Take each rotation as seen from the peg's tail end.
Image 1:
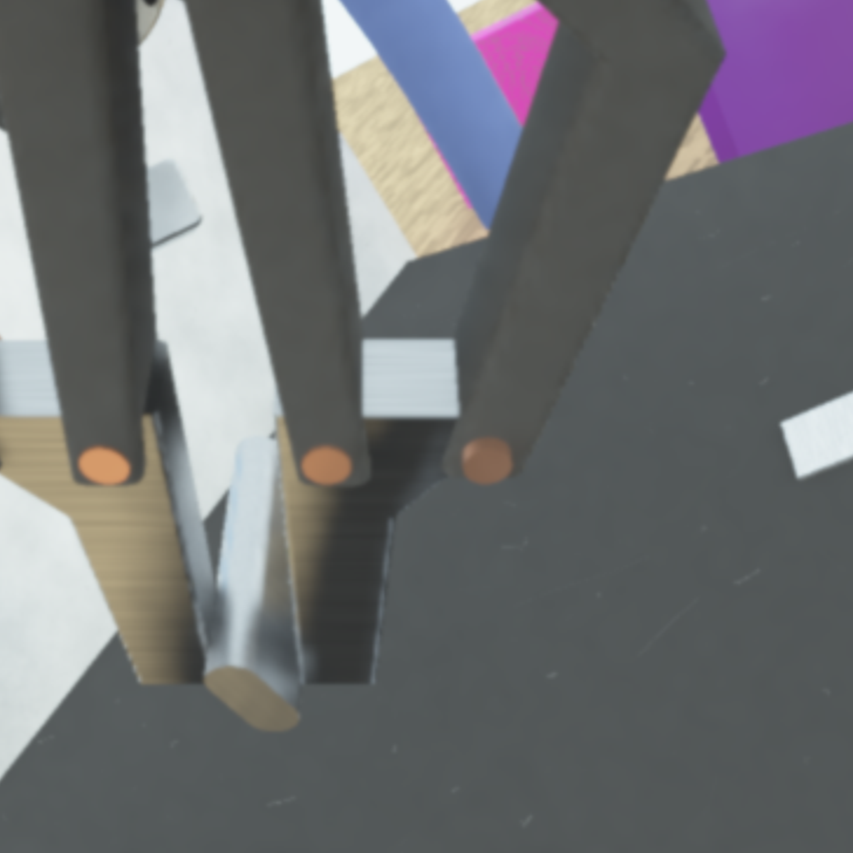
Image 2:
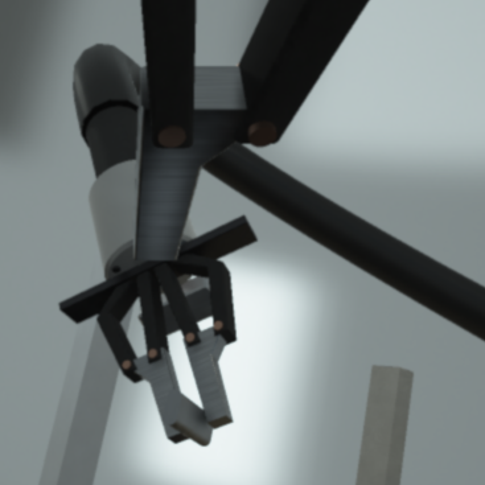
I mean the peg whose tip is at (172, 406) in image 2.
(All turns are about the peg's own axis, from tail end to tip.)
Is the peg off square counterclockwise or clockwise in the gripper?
Counterclockwise
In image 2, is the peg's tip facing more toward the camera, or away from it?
Toward
